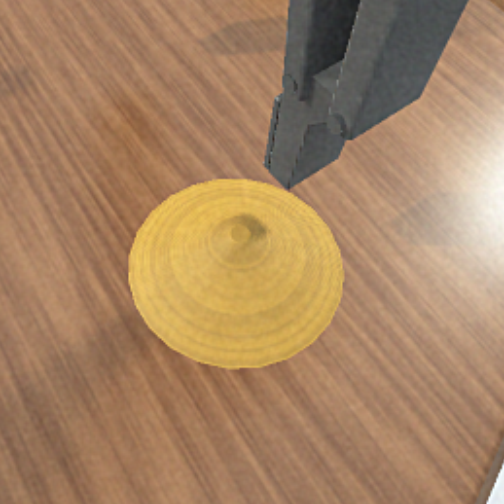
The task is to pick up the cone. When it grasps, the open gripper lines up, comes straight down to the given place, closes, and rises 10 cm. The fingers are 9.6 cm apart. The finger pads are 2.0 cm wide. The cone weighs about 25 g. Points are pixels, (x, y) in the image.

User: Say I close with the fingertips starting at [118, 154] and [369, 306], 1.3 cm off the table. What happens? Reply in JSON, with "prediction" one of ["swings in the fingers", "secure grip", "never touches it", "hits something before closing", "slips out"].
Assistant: {"prediction": "slips out"}
